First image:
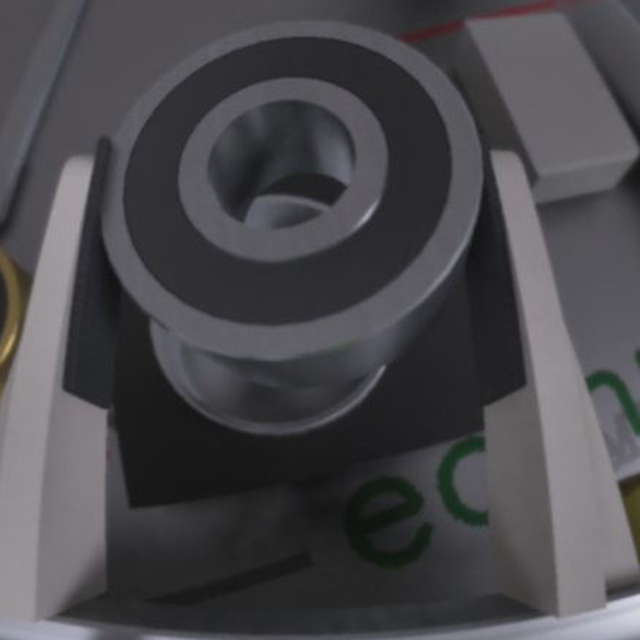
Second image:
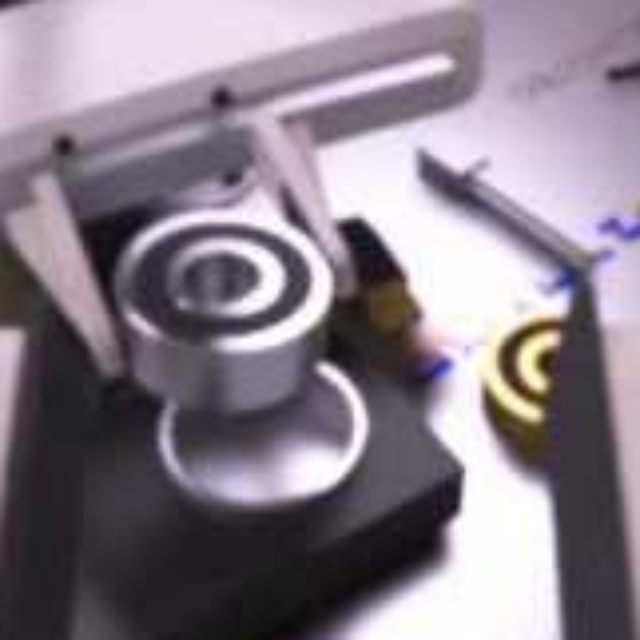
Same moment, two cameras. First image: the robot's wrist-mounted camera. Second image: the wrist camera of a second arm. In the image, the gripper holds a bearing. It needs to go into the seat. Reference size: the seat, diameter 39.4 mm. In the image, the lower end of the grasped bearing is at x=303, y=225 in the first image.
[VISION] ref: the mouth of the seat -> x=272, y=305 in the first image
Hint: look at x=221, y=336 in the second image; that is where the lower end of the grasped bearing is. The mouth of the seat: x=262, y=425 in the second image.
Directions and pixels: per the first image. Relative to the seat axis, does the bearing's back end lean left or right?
left
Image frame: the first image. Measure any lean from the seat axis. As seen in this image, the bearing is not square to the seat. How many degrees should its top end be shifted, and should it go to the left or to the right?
7 degrees, to the right
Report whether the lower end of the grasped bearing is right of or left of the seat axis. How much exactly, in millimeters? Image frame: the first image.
right, 6.3 mm
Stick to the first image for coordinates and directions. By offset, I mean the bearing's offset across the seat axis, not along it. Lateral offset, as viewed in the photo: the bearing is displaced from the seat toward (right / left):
Right
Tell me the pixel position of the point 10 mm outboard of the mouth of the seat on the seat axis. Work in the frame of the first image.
x=266, y=285
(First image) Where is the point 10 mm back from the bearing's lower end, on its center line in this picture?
x=288, y=184
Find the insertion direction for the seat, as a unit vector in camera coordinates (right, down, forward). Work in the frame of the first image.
[0.03, 0.43, 0.90]
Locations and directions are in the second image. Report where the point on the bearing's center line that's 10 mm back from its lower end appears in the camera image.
x=223, y=296
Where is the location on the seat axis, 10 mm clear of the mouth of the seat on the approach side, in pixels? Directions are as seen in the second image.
x=259, y=392
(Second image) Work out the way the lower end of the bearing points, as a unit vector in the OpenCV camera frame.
[-0.09, 0.64, 0.77]
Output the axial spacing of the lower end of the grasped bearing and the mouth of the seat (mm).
29.1 mm
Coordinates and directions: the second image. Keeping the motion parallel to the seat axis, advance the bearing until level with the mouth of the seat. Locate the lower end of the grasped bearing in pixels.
x=234, y=435
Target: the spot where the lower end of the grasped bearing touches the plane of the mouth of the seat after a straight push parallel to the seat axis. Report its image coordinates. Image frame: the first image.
x=309, y=302
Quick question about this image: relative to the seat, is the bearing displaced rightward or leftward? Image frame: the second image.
It's displaced leftward.
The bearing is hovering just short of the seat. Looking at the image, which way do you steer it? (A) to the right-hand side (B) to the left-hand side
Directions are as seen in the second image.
A
